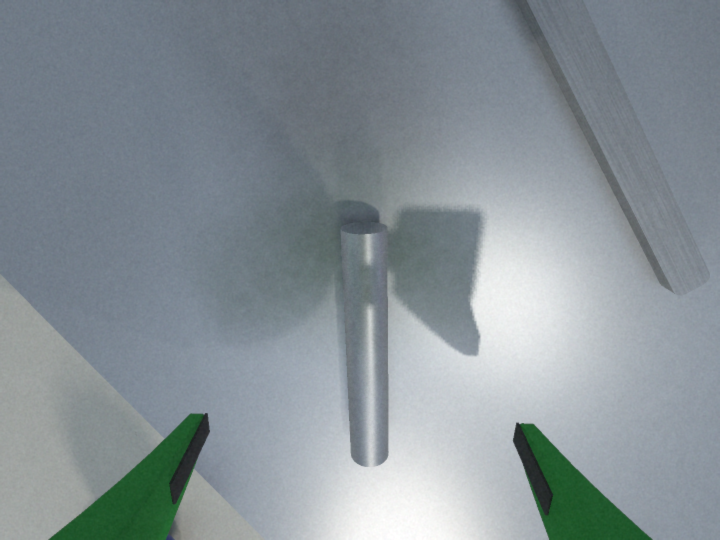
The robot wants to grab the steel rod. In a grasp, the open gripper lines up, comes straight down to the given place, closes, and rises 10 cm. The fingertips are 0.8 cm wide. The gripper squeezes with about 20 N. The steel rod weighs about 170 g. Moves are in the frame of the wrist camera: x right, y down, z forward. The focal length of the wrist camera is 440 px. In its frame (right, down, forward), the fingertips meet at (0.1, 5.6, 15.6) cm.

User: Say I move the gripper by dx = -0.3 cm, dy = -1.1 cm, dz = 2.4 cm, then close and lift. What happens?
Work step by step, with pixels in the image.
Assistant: Open fingertips: (222, 374) and (486, 382)
Their height above the table: 0.7 cm
Way in: clear.
The fingers overlap it by 0.9 cm from their tips.
Width at the pads: 1.6 cm
Once gripped, the pads press on it head-on.
Weight: about 170 g
Center of mass: (367, 351), 1.3 cm horizontally from the middle of where it's gripped
The pads can hold that.
Answer: It's held firmly, and lifts cleanly.

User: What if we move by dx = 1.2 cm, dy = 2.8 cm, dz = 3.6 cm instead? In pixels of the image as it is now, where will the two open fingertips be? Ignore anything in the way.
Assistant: (264, 457) and (511, 464)

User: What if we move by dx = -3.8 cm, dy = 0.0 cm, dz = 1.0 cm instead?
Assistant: (117, 413) and (404, 422)
